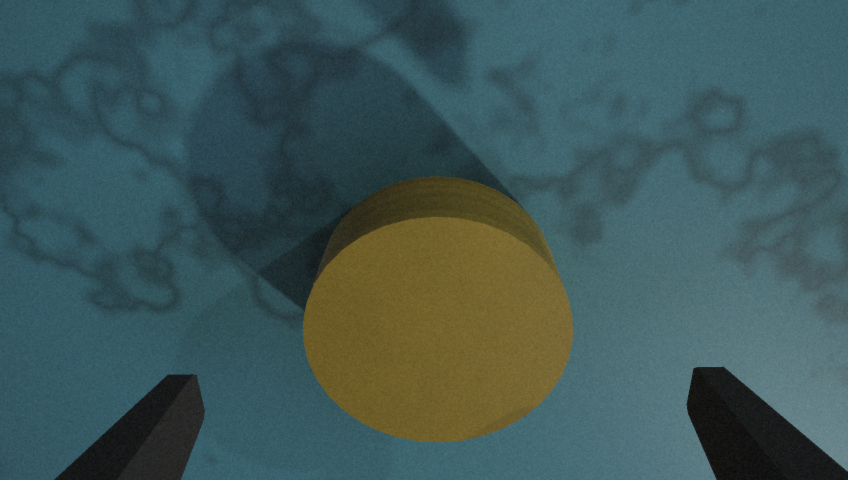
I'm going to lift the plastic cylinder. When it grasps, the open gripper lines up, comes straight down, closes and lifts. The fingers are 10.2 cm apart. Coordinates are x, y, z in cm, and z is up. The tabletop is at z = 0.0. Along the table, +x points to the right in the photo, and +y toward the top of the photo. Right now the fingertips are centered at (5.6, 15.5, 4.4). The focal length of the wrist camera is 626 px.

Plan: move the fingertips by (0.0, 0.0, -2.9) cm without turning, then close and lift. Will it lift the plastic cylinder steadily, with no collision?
Yes

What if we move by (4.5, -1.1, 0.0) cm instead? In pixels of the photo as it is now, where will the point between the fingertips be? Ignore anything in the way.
(652, 431)

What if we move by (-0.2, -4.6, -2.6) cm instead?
(432, 459)

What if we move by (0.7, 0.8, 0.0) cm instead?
(480, 359)

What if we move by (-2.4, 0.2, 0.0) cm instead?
(325, 382)
